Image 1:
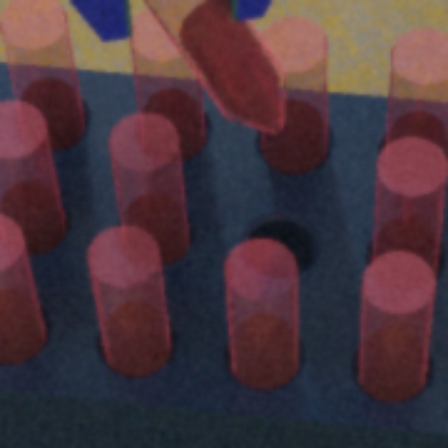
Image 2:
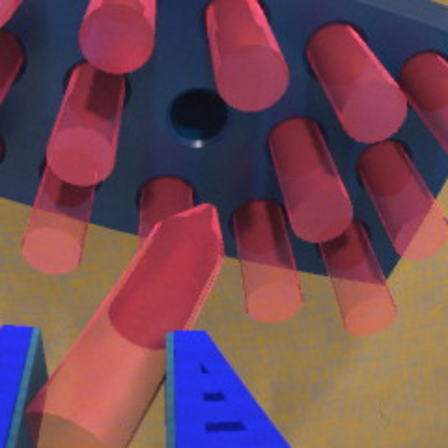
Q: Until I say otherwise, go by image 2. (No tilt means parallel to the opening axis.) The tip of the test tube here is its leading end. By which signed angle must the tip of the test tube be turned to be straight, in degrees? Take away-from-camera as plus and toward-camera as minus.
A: -3°
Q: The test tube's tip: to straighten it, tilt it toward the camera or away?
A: Toward, by 3°.
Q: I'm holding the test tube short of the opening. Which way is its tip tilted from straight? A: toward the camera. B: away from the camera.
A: B
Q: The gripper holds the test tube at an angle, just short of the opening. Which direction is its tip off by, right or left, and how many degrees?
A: Right, 20 degrees
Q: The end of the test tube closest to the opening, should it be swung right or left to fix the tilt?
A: It should be swung left.
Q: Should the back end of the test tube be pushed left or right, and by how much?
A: Right, 20°
